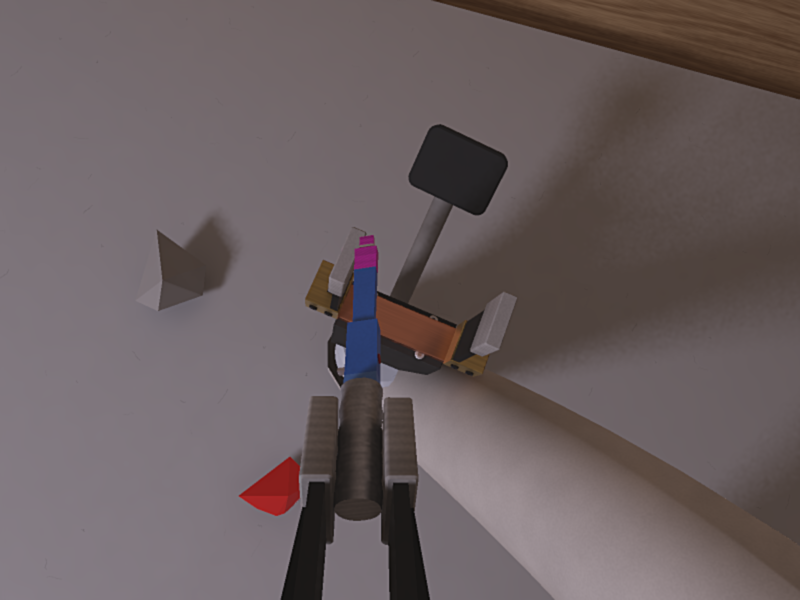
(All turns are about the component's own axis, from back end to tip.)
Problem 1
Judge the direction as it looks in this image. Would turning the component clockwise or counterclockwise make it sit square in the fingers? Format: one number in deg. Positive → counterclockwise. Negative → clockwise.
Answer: -13
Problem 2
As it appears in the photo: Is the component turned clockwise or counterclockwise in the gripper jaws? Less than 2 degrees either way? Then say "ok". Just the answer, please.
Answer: Counterclockwise
